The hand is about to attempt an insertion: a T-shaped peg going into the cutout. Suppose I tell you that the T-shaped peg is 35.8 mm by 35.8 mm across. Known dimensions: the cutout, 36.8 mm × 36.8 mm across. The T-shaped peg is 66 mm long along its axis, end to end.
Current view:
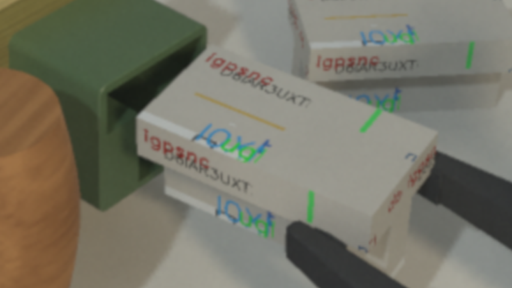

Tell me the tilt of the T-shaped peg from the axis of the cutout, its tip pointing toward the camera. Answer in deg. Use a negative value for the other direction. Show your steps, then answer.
If it were straight, the T-shaped peg would be seen about 59° from end-on
It's seen about 65° from end-on
Its rear end leans 65 - 59 = 6° away from the camera, so its tip points toward the camera
Answer: 6

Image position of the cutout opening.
[154, 119]

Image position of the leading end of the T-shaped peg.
[175, 132]

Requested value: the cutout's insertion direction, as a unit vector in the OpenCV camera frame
[-0.75, -0.40, 0.53]

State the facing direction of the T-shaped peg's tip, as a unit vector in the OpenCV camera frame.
[-0.84, -0.33, 0.42]

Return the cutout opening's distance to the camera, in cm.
42.0 cm

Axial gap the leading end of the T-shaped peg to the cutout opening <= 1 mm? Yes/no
No

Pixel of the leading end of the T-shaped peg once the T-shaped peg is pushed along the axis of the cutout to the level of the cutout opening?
[155, 120]

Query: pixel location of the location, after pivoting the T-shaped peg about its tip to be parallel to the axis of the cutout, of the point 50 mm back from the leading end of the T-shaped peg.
[325, 217]
